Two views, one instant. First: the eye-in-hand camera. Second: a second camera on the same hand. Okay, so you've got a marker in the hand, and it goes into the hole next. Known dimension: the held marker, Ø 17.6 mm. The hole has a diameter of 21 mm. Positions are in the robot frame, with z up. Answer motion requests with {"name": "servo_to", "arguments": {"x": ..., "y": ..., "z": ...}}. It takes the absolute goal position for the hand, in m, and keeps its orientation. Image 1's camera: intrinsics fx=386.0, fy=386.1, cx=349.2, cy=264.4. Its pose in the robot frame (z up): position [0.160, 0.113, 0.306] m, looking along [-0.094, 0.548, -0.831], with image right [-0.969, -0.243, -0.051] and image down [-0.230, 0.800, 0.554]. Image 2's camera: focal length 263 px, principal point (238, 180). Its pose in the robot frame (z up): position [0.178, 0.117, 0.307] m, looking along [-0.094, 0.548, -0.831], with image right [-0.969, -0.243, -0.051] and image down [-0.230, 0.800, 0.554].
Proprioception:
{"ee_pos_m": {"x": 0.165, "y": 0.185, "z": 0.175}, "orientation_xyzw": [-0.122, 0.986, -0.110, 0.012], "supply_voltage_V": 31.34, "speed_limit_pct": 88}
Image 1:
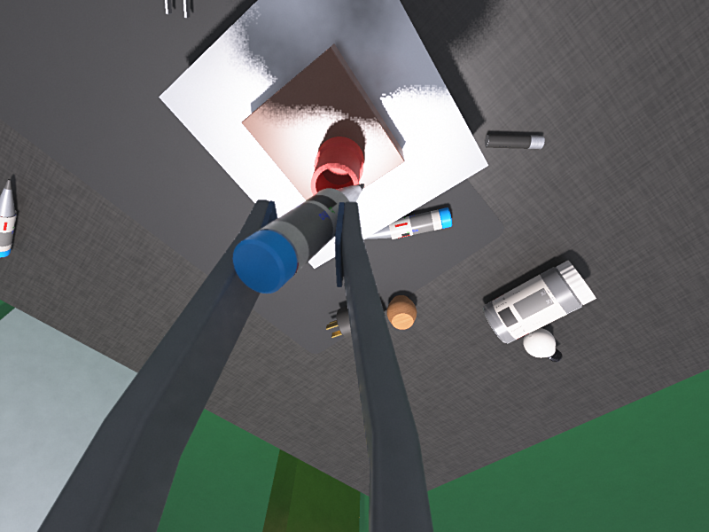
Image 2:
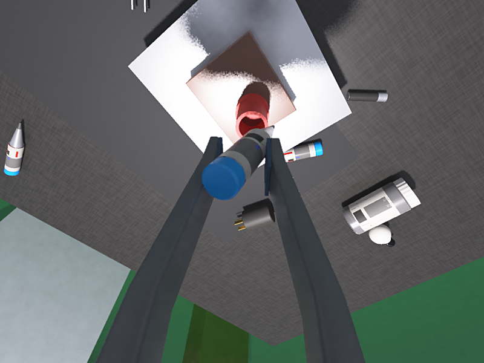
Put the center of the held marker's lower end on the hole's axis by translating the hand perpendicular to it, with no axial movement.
{"name": "servo_to", "arguments": {"x": 0.178, "y": 0.197, "z": 0.175}}

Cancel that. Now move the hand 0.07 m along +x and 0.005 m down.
{"name": "servo_to", "arguments": {"x": 0.235, "y": 0.185, "z": 0.170}}
